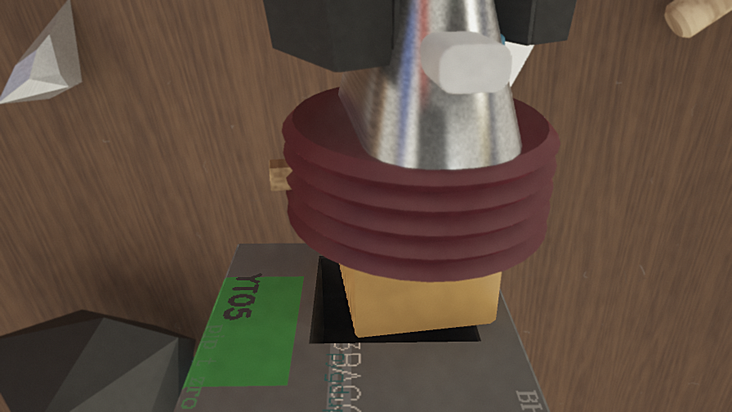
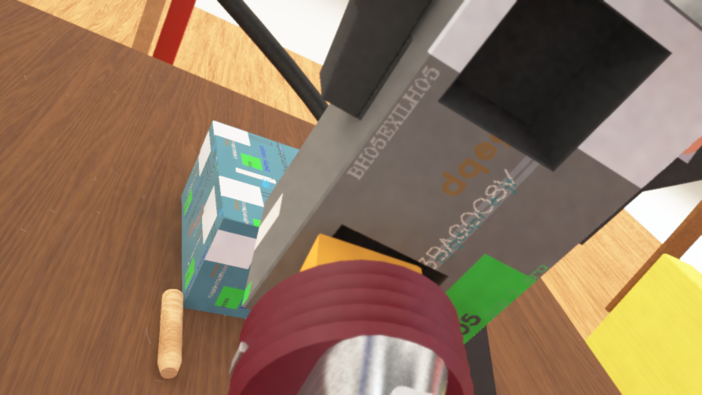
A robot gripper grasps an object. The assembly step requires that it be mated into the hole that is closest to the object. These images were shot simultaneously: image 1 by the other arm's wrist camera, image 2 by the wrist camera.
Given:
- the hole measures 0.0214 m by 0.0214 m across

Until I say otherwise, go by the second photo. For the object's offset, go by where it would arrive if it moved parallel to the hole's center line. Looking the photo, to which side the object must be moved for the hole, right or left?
Right
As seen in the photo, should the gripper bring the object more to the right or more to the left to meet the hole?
It should bring it more to the right.
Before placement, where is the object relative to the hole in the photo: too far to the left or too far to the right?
It's too far to the left.
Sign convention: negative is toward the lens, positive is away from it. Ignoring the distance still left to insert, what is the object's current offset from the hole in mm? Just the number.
-1.5
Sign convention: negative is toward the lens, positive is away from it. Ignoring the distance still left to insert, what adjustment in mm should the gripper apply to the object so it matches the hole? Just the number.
1.5
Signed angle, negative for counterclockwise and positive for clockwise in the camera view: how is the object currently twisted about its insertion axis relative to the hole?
-8°
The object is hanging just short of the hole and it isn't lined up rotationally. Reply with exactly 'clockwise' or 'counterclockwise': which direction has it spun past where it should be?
counterclockwise
